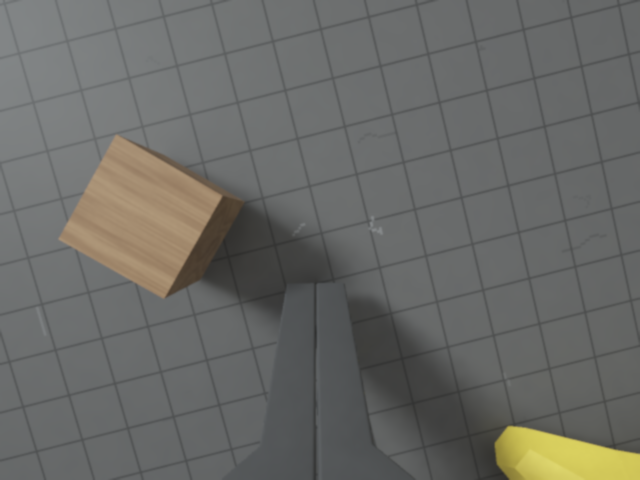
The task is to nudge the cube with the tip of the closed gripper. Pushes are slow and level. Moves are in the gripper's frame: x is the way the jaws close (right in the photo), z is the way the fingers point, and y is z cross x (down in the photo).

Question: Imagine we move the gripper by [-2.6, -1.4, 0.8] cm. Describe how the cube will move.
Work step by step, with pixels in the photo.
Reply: The push goes from [315, 299] to [207, 235].
In the photo, it goes mostly left.
The center of mass is at [164, 217]. Projected to the push's height, it's at [175, 218].
The push's line passes through the center of mass.
Pushing left, through the center of mass, slides it with almost no turn.
Answer: It slides along with almost no turn.
